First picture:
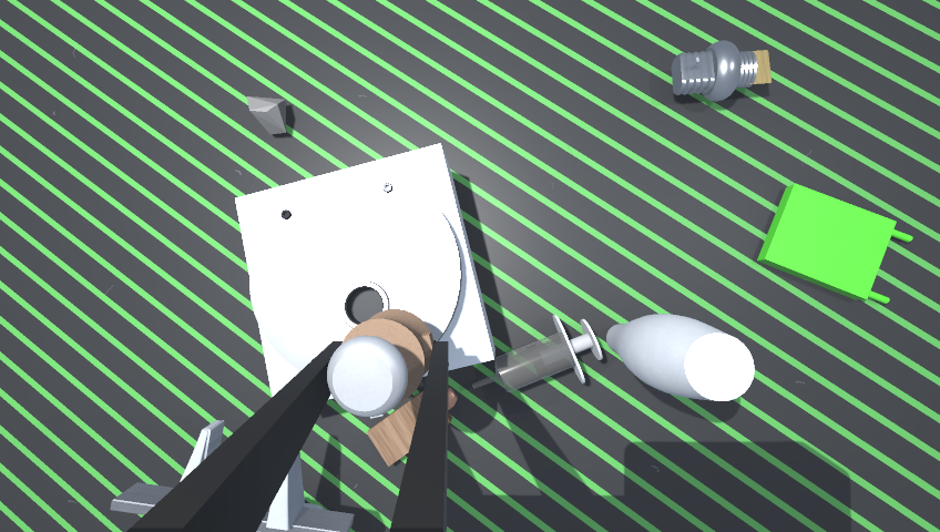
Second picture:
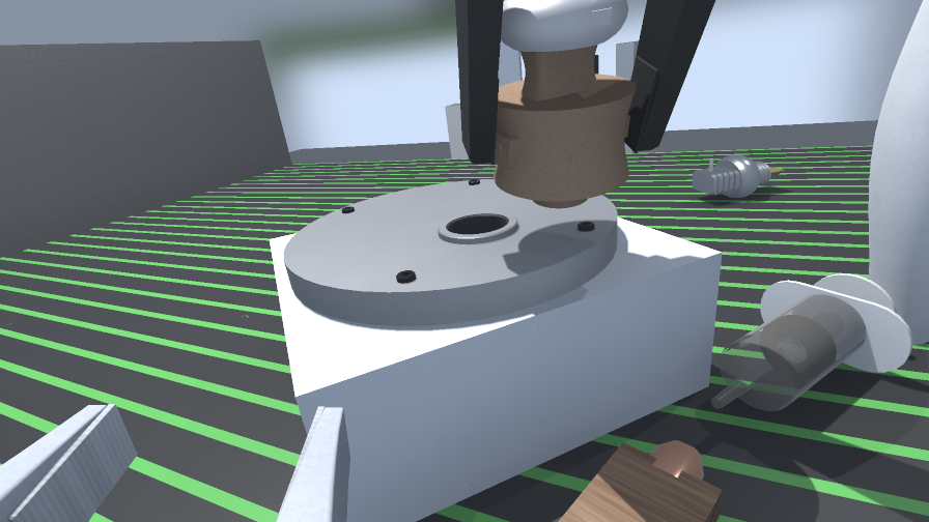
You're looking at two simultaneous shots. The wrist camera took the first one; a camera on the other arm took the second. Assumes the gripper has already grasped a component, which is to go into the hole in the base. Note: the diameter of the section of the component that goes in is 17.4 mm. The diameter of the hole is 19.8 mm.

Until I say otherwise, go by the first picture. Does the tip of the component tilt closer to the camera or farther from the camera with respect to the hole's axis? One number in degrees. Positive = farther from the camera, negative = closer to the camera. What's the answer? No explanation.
-3

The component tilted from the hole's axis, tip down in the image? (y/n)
no

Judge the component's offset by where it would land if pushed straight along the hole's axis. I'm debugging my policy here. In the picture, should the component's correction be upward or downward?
Upward

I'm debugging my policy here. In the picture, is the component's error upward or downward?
Downward

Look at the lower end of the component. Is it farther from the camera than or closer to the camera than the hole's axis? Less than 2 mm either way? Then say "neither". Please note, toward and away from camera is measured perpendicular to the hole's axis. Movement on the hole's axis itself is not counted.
closer

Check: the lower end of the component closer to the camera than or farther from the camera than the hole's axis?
closer
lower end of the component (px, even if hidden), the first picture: [399, 343]
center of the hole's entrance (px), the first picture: [363, 305]
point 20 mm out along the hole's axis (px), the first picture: [350, 306]
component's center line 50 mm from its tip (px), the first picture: [364, 378]
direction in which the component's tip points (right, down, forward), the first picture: [0.09, -0.07, 0.99]
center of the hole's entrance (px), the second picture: [477, 223]
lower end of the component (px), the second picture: [559, 195]
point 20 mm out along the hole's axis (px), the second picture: [470, 163]
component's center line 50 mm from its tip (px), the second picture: [559, 2]
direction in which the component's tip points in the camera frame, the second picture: [0.11, 0.84, 0.53]
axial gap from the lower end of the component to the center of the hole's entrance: 10 mm
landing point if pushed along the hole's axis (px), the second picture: [561, 229]
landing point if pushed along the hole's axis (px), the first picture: [404, 341]

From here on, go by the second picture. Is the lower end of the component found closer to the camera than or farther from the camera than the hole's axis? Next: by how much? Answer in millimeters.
closer, 13 mm

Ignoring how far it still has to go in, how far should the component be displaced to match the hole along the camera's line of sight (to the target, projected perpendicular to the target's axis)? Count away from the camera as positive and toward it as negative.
+13 mm
